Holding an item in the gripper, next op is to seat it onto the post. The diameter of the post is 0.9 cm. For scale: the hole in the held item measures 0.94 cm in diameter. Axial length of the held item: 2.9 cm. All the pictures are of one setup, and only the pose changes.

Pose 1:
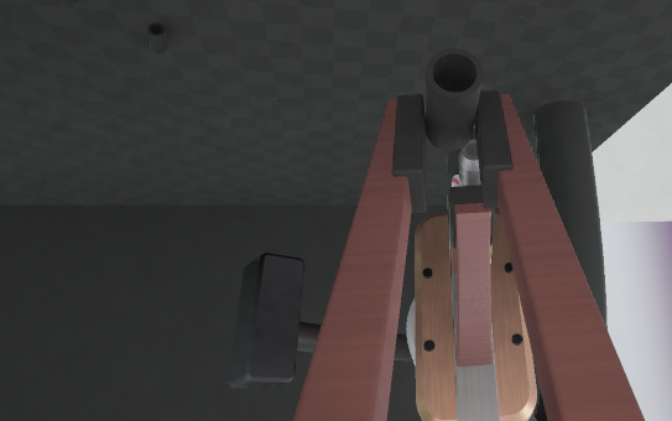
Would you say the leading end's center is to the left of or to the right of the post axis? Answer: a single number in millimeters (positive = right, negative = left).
-7
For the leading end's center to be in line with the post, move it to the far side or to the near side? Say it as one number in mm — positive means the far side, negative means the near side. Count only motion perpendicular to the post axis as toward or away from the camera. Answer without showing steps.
2
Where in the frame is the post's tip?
(474, 149)
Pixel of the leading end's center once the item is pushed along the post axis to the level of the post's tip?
(450, 156)

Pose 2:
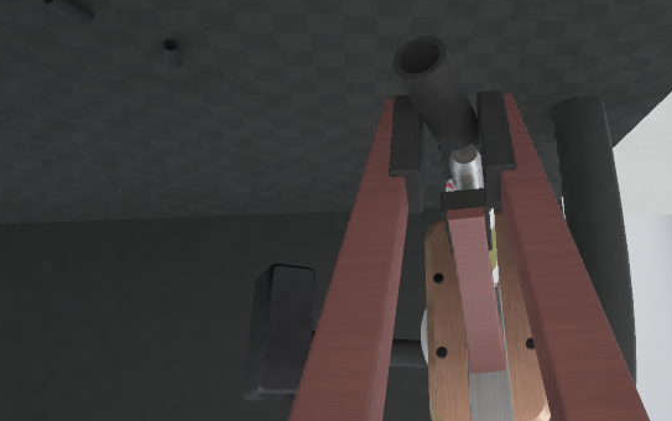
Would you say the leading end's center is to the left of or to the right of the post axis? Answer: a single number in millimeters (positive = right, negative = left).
-1
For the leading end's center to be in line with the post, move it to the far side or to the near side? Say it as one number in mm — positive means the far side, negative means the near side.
-1
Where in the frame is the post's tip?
(464, 152)
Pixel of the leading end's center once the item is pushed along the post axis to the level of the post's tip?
(460, 150)

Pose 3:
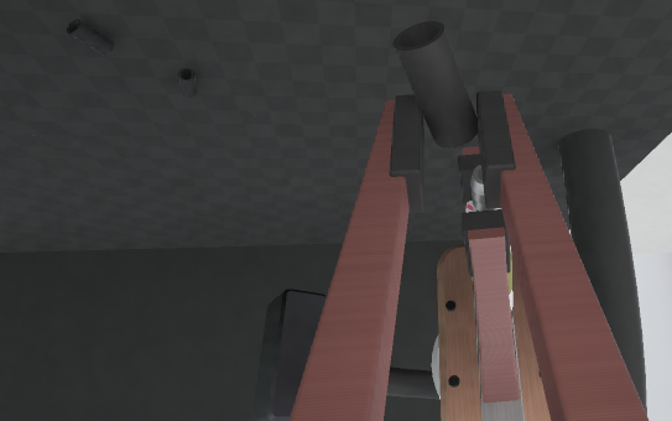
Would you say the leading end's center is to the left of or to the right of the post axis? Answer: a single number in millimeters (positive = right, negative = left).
-6
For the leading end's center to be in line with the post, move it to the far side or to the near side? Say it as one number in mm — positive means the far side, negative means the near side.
-2
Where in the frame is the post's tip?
(485, 173)
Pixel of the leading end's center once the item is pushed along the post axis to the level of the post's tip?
(461, 170)

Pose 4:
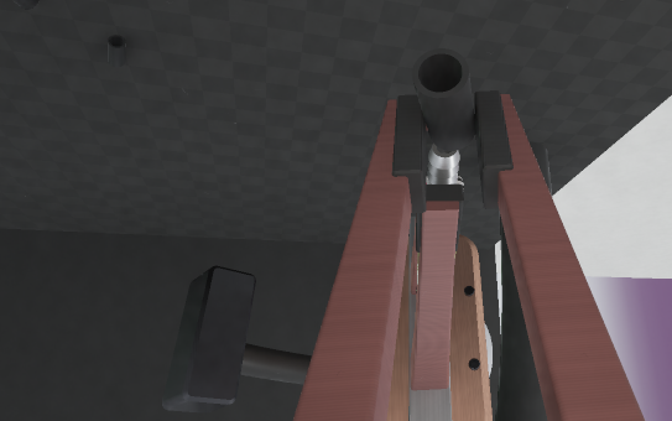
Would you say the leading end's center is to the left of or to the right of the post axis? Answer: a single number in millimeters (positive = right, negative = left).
2
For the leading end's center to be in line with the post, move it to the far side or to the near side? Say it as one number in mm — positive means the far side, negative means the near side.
4
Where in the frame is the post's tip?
(444, 147)
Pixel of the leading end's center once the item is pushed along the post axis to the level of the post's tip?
(449, 158)

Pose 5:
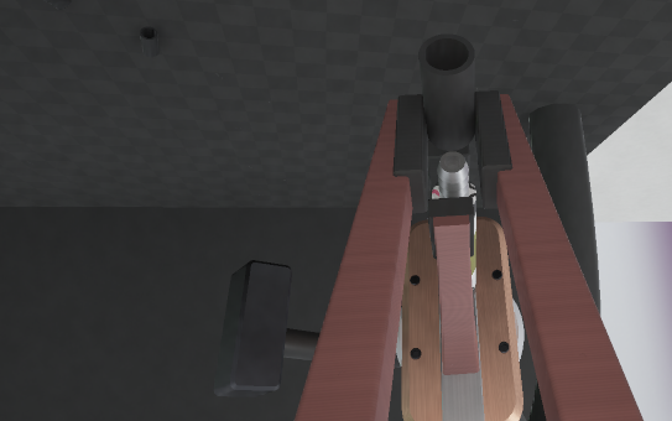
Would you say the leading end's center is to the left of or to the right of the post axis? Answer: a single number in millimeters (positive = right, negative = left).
0
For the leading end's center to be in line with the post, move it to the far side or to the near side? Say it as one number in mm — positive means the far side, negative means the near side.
0
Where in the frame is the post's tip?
(452, 161)
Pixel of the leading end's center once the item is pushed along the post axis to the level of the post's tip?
(452, 161)

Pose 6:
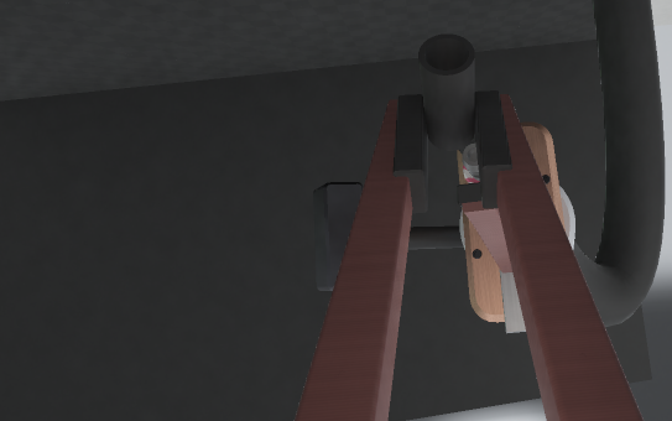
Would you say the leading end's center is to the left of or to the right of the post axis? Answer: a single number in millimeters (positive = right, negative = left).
-2
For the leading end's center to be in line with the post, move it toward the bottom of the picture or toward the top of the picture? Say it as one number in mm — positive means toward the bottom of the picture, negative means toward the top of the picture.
0
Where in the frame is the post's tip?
(474, 154)
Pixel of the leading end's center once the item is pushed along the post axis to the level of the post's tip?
(467, 155)

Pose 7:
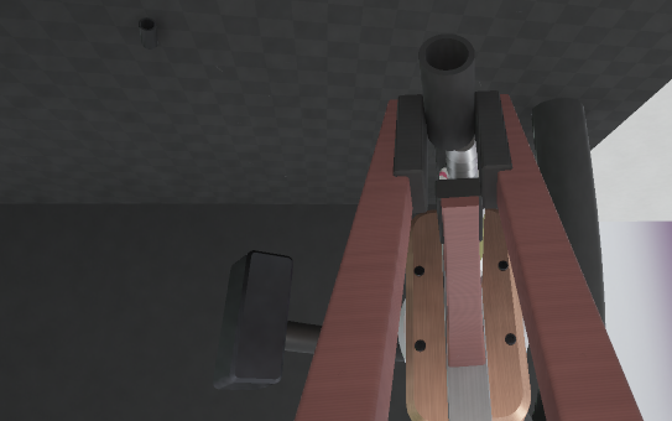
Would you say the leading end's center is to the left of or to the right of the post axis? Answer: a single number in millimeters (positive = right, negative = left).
-3
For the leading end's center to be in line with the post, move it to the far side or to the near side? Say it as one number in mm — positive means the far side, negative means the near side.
1
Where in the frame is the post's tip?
(461, 140)
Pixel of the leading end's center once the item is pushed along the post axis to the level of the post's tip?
(451, 144)

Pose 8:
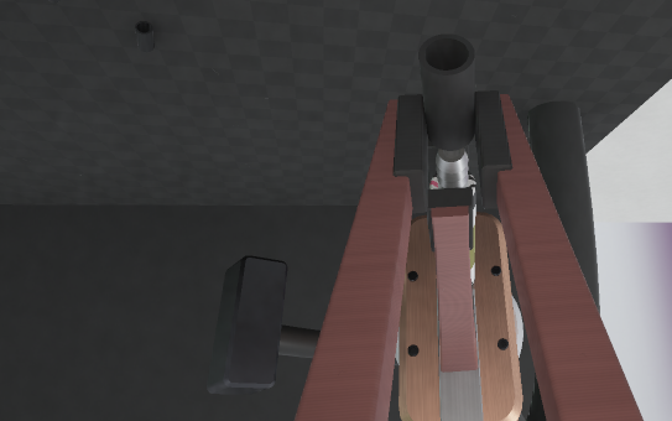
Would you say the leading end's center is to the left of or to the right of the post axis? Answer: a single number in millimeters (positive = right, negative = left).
0
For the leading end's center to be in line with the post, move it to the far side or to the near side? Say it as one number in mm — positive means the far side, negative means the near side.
0
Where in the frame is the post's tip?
(451, 151)
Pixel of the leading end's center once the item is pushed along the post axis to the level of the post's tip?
(451, 151)
